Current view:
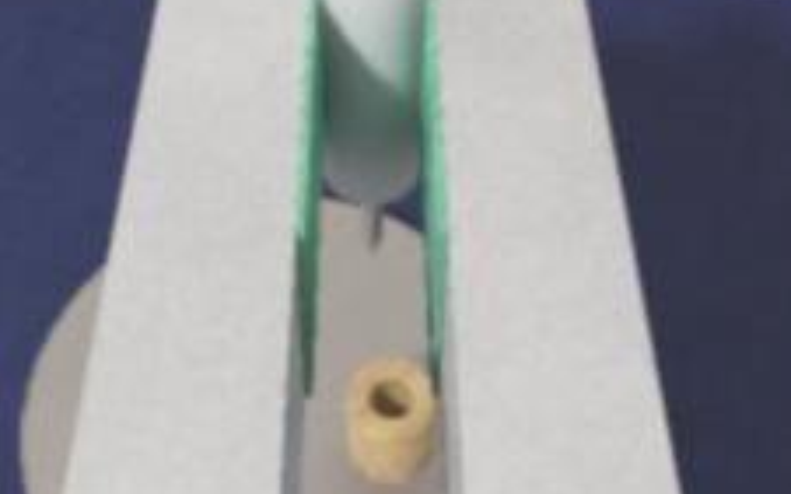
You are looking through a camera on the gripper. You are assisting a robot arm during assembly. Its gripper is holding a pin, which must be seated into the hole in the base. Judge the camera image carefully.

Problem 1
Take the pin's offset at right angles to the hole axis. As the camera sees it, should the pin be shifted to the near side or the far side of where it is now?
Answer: the near side
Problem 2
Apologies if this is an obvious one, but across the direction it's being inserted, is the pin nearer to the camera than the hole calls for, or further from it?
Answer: further
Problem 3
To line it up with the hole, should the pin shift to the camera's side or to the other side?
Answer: the camera's side
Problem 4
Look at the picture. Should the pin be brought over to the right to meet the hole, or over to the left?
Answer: right
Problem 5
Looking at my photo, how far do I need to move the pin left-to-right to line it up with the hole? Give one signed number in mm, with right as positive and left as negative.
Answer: +2.5 mm
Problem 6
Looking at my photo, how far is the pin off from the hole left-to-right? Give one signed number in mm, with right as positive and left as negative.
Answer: -2.5 mm
